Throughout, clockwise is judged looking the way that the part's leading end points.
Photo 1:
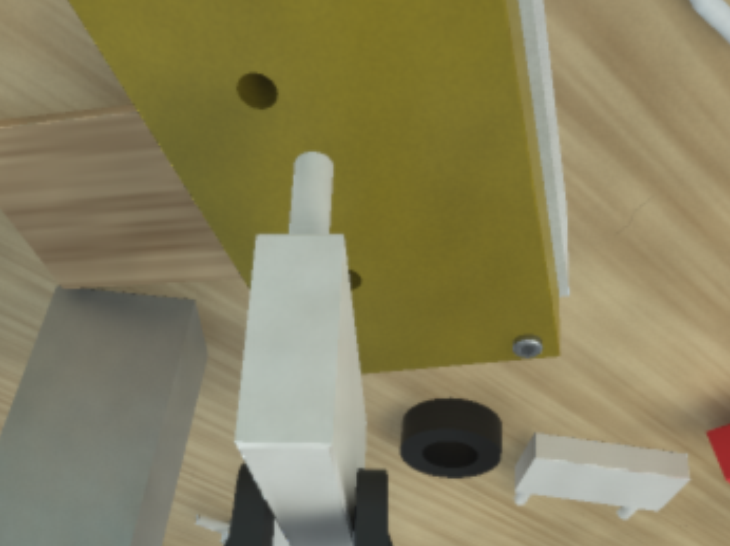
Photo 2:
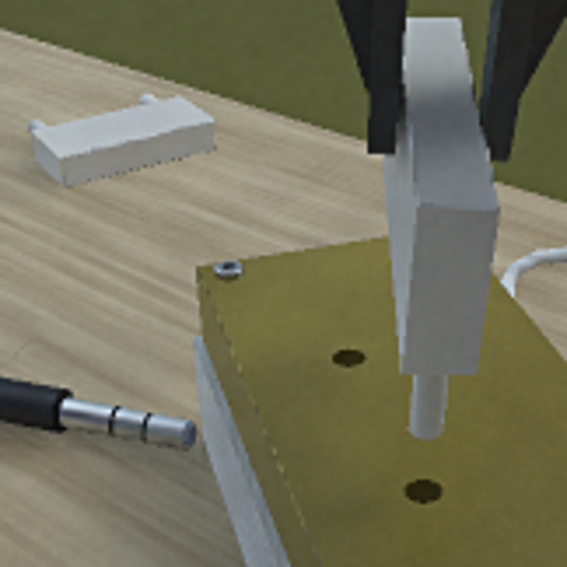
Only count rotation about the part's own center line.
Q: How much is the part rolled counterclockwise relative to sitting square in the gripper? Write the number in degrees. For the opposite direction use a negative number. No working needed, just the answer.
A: 5.1
